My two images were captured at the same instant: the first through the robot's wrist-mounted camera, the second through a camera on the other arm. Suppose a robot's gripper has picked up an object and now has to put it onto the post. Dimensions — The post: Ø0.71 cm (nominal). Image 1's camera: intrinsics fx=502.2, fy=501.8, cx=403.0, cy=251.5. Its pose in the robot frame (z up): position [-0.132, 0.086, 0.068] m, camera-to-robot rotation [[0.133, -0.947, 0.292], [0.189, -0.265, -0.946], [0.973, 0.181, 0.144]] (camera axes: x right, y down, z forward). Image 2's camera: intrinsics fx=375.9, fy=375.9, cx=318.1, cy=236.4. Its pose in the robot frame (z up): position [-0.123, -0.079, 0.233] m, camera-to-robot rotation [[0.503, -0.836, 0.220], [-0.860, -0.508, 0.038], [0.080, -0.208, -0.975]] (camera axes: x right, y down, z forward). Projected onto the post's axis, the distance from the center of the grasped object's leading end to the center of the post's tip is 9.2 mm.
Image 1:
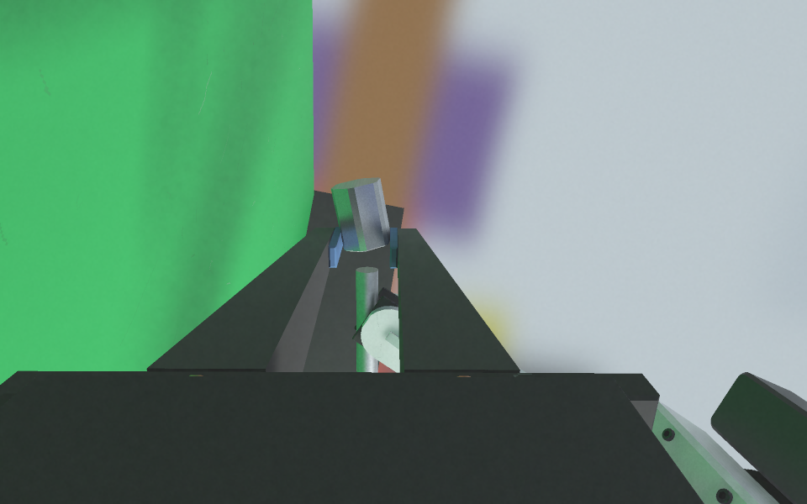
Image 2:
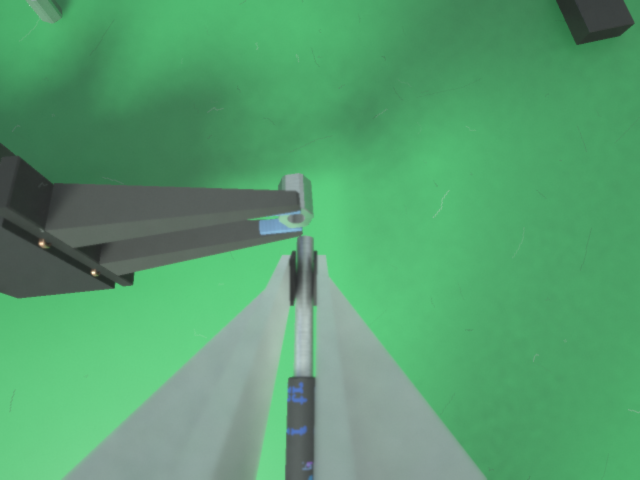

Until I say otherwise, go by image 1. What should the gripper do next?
Swing the object's back end 11° right and 3° away from the camera, pivoting on its leading end. Shift the object 4.0 mm away from the camera. Then slide it straight on.
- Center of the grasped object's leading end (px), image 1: (368, 244)
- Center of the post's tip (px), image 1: (367, 269)
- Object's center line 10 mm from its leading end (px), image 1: (361, 212)
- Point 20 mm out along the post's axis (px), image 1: (367, 207)
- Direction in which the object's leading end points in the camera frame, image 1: [0.17, 0.94, 0.30]
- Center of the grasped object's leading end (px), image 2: (296, 218)
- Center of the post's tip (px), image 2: (305, 239)
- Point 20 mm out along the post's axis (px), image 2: (306, 196)
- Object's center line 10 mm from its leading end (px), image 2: (295, 200)
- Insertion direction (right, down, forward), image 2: [0.00, 0.92, -0.40]
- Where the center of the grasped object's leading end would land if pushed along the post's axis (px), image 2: (295, 238)
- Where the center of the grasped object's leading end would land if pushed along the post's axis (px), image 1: (368, 273)

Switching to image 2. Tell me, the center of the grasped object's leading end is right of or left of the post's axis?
Left

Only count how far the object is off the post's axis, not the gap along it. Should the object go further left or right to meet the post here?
right

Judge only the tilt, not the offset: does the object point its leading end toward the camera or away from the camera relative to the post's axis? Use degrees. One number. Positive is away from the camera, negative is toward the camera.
-11

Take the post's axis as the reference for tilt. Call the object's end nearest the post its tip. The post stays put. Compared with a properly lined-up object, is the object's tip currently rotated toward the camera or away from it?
The tip is rotated 11° toward the camera.
